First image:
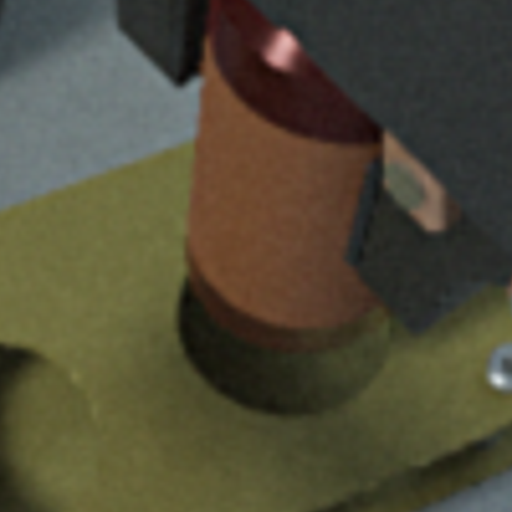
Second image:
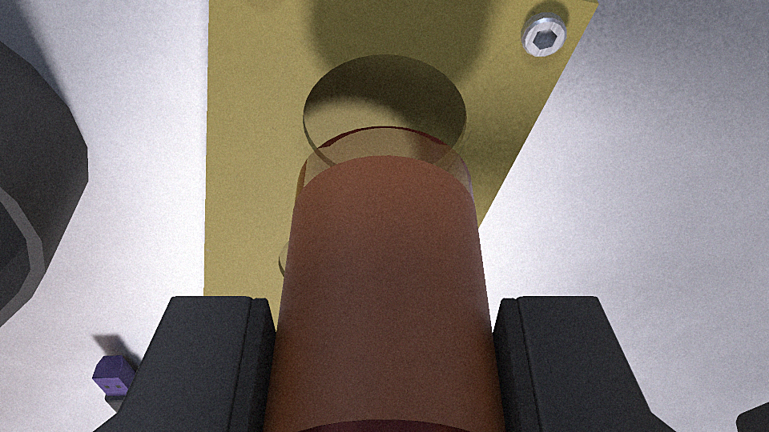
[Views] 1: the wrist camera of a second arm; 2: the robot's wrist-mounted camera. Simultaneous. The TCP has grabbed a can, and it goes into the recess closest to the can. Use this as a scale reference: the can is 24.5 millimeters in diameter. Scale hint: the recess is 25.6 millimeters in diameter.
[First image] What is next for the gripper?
It's lined up and straight, so push it straight in.

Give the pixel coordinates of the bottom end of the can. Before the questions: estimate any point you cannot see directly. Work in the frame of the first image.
[294, 264]

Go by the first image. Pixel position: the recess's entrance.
[285, 318]

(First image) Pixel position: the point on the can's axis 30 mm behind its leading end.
[328, 101]

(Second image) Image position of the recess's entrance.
[384, 125]

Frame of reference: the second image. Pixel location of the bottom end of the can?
[384, 183]

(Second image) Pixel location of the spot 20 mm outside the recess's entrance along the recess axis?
[384, 220]

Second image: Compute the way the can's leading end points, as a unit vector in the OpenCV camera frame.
[0.00, -0.74, 0.67]

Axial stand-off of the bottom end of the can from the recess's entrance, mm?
12.5 mm

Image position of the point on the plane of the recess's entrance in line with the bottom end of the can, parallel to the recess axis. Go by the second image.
[384, 127]

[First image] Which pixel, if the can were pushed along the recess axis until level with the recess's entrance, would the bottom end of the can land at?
[282, 319]

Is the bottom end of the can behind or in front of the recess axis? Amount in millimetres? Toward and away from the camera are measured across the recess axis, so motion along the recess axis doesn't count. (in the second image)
Behind, 0.4 mm
